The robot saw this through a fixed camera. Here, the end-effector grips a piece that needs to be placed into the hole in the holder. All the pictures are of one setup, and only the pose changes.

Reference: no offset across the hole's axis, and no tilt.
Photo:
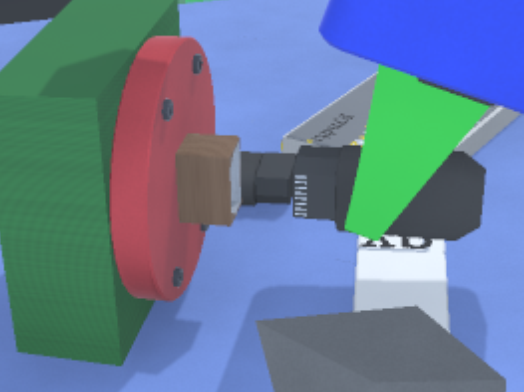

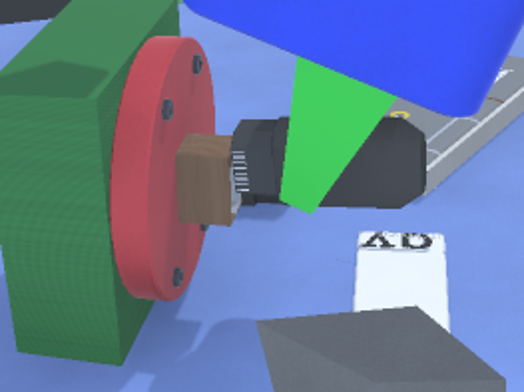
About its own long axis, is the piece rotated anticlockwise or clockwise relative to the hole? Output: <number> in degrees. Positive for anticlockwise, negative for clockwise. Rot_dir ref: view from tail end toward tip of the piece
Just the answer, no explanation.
1

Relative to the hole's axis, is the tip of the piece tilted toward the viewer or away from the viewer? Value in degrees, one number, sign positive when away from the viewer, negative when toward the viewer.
6
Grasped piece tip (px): (238, 160)
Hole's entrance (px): (235, 181)
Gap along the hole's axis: 2.6 mm
